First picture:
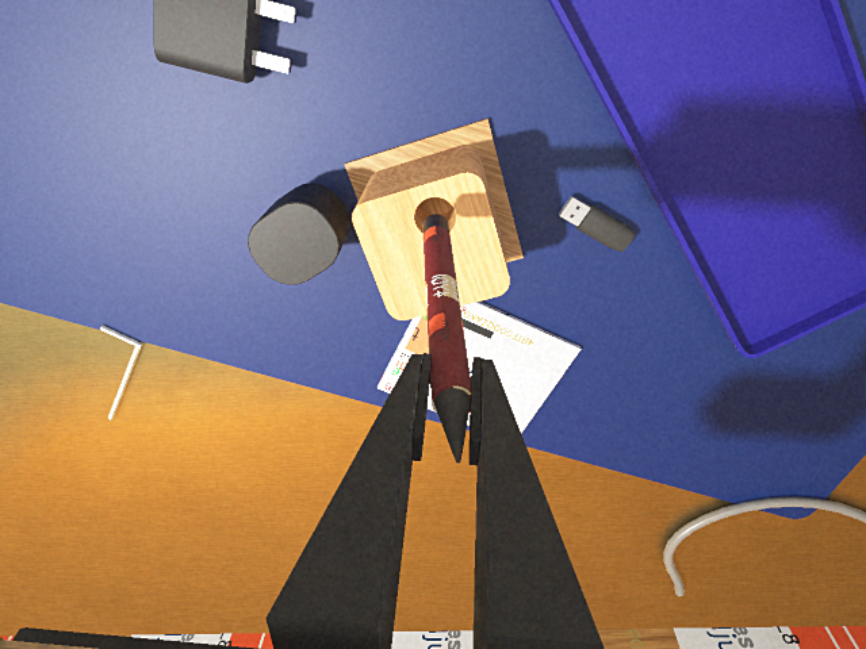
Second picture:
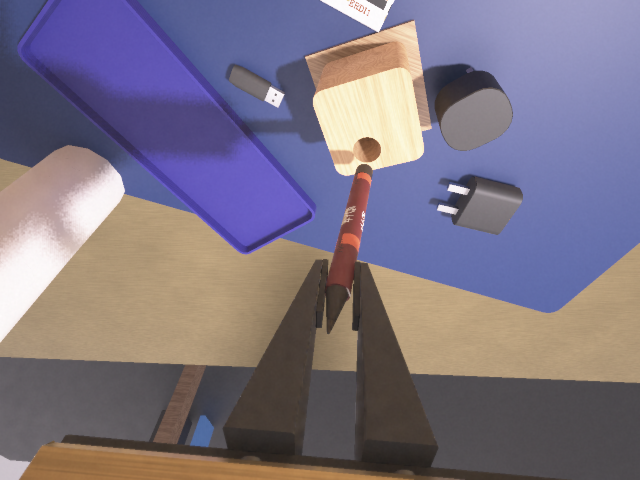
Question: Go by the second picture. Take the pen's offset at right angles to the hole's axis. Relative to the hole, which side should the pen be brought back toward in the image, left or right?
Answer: Right
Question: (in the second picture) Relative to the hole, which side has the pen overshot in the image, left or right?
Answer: Left
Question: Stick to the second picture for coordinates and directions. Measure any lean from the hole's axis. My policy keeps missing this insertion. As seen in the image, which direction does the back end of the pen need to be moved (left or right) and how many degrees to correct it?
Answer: Right, 4 degrees
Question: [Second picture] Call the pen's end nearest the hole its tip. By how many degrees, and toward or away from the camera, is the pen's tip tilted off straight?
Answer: 5 degrees, away from the camera.
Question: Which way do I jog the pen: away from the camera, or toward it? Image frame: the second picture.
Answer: toward
